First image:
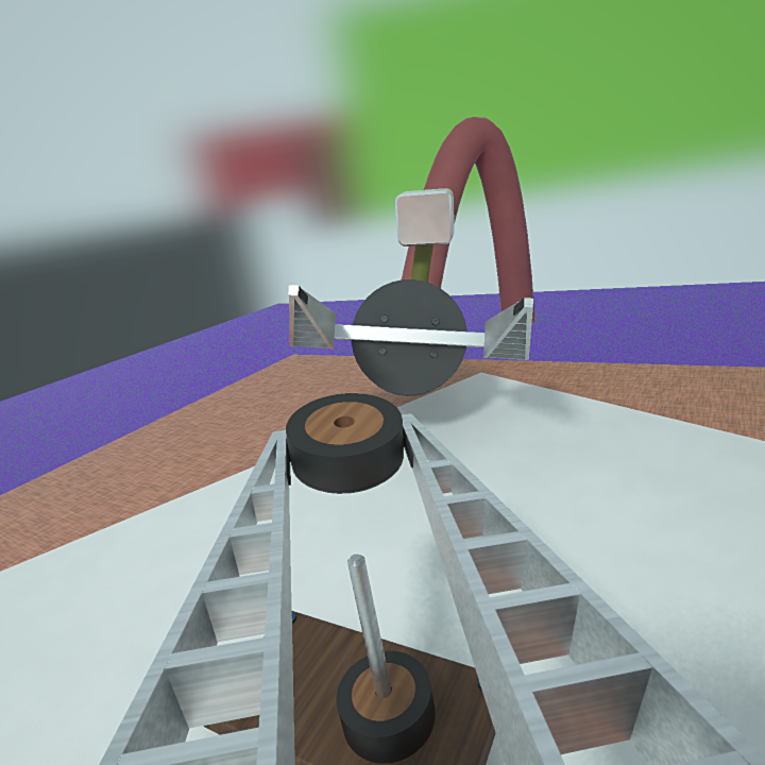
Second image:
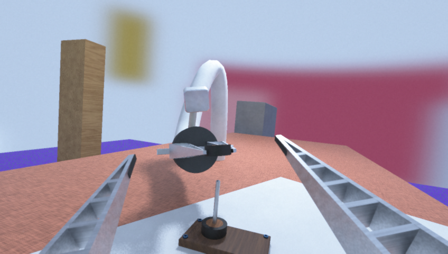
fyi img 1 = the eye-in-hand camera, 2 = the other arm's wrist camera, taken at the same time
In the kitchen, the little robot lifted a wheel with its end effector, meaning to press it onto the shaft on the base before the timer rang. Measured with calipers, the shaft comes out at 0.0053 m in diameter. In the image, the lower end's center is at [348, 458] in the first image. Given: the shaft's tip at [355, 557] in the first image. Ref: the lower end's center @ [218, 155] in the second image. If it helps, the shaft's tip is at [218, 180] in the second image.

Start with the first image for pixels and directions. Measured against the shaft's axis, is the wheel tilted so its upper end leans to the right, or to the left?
Right
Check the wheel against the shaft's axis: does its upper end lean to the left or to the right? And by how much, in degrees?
Right, 4.3°
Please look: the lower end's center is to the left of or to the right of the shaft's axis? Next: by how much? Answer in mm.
Right, 3.6 mm
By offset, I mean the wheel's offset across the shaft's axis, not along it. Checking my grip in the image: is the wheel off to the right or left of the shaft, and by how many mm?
Right, 3.6 mm
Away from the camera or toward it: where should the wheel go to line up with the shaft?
Toward it
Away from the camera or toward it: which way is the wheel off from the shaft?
away
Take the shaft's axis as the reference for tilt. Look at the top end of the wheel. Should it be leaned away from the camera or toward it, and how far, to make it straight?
Away from the camera, 9.8 degrees
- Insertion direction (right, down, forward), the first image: [0.16, 0.93, 0.33]
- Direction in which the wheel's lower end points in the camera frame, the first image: [0.05, 0.88, 0.47]
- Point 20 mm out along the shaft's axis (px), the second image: [219, 163]
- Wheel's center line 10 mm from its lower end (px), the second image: [217, 146]
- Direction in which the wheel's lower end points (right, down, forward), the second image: [0.05, 1.00, -0.07]
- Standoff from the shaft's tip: 30.4 mm
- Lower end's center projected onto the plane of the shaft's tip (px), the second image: [215, 180]
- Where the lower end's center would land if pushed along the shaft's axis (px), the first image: [366, 549]
